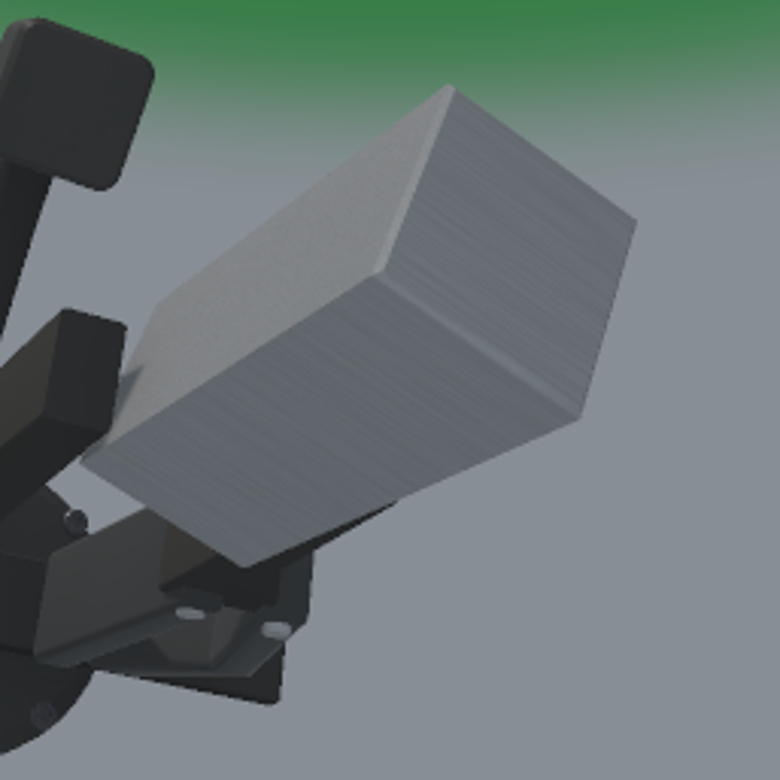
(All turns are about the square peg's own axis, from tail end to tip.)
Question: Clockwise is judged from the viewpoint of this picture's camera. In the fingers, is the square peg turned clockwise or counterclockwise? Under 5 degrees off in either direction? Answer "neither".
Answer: clockwise

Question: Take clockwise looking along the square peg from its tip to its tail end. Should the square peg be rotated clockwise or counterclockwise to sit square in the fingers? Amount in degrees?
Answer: counterclockwise, 17 degrees

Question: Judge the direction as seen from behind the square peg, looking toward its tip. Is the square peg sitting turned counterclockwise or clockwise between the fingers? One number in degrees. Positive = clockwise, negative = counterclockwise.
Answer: -17

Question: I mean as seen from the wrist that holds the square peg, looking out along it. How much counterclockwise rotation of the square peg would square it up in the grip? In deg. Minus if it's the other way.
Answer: -17
